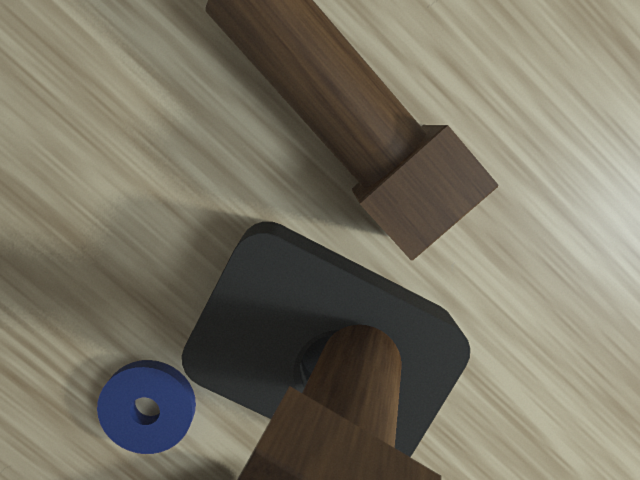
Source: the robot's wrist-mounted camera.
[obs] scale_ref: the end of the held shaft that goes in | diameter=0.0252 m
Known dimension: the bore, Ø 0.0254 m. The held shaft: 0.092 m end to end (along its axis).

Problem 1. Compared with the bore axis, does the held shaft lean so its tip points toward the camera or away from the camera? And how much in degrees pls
away, 5°
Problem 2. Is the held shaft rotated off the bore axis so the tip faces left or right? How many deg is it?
right, 10°
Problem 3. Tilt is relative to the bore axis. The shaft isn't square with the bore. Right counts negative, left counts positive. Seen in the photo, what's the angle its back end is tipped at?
10°
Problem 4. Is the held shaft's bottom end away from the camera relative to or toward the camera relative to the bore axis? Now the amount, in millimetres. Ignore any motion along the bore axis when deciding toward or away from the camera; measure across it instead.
toward, 4 mm
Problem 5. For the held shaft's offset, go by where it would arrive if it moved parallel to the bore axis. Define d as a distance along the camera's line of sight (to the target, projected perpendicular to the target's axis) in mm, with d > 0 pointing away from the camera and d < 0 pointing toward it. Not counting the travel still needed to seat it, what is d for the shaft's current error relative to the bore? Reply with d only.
-4
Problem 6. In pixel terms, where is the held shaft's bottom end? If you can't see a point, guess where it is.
(361, 363)
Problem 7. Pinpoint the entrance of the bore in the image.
(339, 373)
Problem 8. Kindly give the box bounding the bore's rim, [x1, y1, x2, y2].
[299, 336, 378, 409]
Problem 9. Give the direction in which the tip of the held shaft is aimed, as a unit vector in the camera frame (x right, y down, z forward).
[0.17, -0.14, 0.98]
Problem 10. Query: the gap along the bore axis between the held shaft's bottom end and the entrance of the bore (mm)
3 mm
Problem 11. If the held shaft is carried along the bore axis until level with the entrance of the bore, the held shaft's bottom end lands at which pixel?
(360, 359)
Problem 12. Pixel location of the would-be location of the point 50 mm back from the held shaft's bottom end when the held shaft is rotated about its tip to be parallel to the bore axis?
(380, 457)
